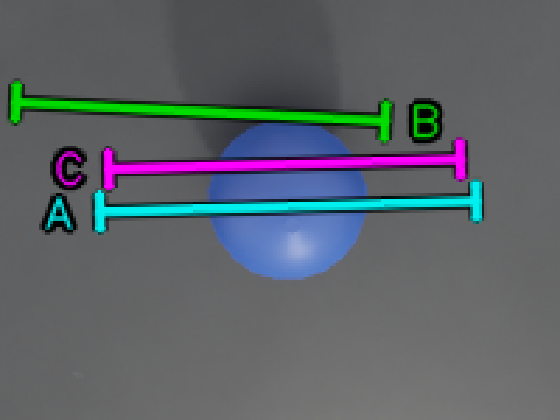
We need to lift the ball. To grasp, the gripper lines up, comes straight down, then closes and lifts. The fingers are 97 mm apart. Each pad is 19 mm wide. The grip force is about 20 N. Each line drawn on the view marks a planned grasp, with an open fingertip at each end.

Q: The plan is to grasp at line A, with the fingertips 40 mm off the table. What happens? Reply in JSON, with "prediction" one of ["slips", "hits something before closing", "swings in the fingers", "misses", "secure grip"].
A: {"prediction": "slips"}
